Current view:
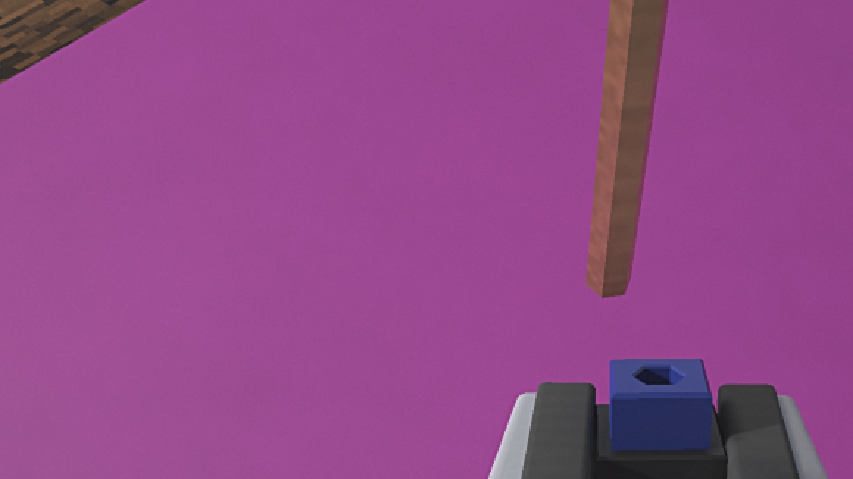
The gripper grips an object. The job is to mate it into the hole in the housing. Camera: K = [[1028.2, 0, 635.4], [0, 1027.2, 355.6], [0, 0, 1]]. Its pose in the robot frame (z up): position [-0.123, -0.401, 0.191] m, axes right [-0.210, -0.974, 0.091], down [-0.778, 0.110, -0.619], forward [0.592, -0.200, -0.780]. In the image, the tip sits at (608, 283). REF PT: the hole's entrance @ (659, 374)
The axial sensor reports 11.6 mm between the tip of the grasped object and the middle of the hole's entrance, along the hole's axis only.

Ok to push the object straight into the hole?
Not yet. Swing the object's tail end 5° to the left and 28° further from the camera, pivoting on its tip. Roll it 14° clockwise, as seen from its tail end. Shift the object 4.6 mm to the right and 7.2 mm further from the camera. Then push it straight in.
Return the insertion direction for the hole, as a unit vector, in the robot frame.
[-0.48, 0.03, -0.88]
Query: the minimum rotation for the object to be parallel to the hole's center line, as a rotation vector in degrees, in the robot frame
[2, 29, 0]
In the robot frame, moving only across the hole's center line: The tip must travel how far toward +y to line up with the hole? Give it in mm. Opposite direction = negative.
-6.2
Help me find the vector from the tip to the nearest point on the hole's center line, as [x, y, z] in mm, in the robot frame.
[5.1, -6.2, -3.0]
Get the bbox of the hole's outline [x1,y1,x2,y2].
[635, 365, 683, 384]
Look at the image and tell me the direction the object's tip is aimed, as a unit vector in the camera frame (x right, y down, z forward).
[-0.10, 0.62, 0.78]
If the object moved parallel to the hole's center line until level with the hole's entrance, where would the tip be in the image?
(608, 407)
